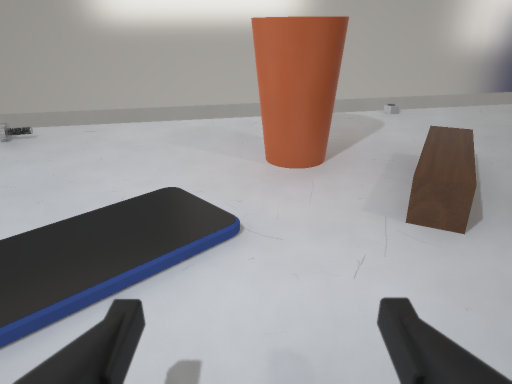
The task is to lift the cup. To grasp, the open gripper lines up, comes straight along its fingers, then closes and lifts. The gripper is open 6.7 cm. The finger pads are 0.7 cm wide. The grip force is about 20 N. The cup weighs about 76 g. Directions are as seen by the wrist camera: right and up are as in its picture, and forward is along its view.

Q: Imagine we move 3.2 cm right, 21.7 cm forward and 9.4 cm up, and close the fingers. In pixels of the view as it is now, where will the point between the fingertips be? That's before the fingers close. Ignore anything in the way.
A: (294, 122)

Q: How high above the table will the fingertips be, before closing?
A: 3.3 cm

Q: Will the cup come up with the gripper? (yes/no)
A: yes

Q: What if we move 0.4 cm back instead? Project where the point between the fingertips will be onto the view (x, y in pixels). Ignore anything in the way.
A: (260, 315)

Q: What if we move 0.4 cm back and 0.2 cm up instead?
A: (260, 308)

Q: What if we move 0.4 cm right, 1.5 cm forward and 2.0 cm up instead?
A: (273, 236)

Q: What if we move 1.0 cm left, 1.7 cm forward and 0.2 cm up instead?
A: (229, 290)

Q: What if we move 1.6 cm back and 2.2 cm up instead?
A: (261, 243)

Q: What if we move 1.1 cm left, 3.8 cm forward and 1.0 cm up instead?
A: (231, 253)
